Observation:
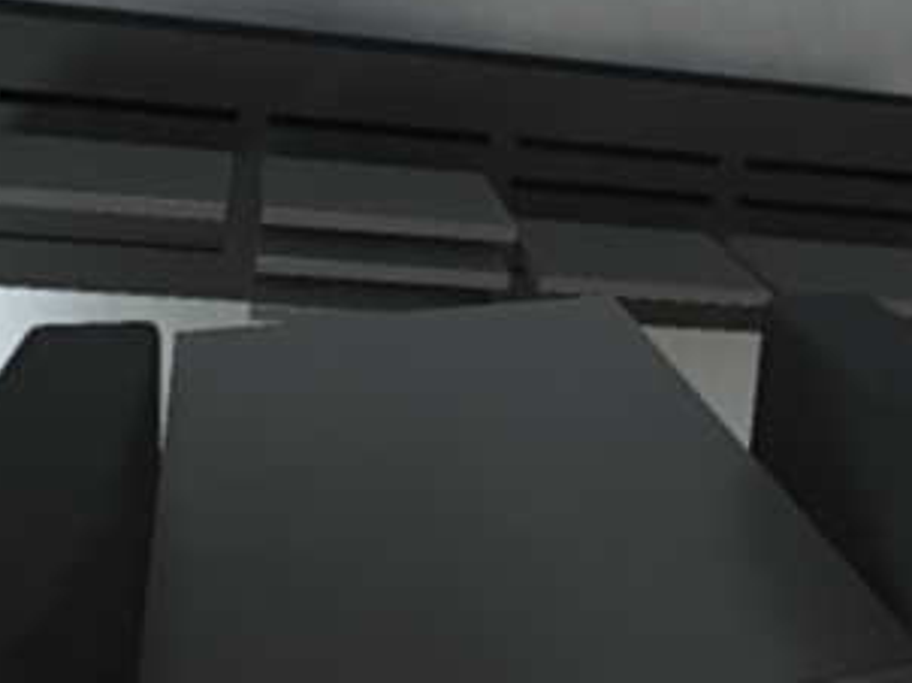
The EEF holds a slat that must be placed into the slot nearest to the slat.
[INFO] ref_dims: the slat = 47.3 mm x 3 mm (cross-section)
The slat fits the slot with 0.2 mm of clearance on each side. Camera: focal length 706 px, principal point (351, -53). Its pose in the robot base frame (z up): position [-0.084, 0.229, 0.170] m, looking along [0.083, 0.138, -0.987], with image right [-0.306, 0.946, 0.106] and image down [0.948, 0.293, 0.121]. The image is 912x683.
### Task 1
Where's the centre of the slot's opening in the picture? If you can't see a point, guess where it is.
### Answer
(381, 130)

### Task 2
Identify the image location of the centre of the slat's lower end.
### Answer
(404, 324)

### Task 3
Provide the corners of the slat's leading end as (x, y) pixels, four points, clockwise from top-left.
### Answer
(174, 330), (610, 293), (608, 318), (174, 358)

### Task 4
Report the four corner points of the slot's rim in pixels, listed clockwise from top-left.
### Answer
(269, 112), (491, 133), (488, 148), (267, 127)

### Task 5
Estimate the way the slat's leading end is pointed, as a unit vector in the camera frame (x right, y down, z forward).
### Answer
[-0.17, -0.13, 0.98]

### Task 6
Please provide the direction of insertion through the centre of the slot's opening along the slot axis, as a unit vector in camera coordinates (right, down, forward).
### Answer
[-0.11, -0.12, 0.99]

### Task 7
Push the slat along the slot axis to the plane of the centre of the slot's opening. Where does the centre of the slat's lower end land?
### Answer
(341, 96)

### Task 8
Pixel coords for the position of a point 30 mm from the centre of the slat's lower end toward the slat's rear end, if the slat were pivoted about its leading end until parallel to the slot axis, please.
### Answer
(489, 628)

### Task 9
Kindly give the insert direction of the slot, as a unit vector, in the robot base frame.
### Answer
[0.00, 0.00, -1.00]

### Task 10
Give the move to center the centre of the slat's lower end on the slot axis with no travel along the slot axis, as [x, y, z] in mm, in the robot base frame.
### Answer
[4.7, 10.4, 0.0]

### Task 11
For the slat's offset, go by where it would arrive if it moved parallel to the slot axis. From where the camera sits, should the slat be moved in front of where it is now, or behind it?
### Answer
behind

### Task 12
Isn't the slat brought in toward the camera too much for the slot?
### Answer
Yes

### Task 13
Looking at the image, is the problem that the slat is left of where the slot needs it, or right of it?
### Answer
It's left of it.

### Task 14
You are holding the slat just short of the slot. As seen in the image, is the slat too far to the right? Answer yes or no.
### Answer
No

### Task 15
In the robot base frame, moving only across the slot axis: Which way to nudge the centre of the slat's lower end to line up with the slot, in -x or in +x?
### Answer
+x

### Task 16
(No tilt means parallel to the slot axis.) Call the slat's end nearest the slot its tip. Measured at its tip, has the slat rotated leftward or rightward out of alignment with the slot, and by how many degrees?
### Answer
Leftward, 4°

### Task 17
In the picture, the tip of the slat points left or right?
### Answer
left

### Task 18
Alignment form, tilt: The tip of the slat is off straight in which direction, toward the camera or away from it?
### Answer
The tip is off straight by 2° toward the camera.

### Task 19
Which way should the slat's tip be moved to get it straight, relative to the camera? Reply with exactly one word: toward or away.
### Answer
away

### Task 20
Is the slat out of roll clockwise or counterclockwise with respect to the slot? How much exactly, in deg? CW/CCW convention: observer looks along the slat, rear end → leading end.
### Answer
counterclockwise, 6 degrees
